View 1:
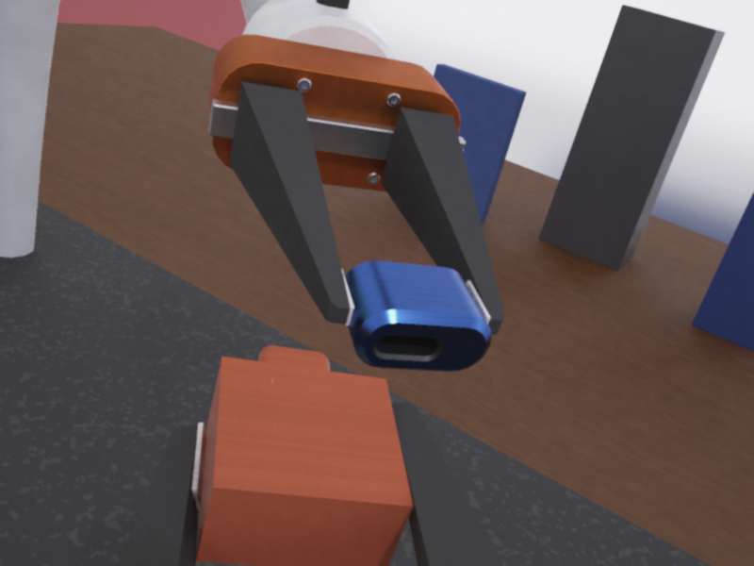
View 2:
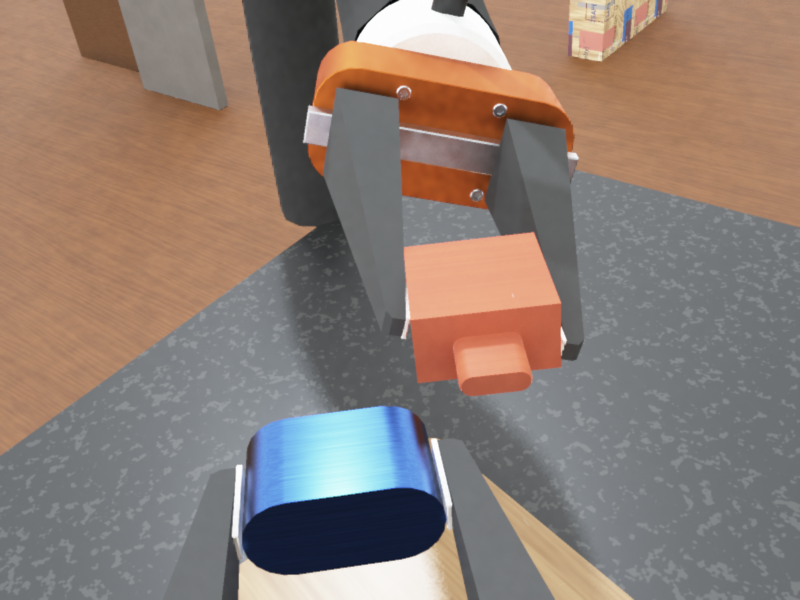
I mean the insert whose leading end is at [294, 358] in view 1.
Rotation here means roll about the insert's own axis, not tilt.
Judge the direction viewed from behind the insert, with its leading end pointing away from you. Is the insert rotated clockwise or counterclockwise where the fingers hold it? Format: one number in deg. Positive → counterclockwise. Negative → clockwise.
-17
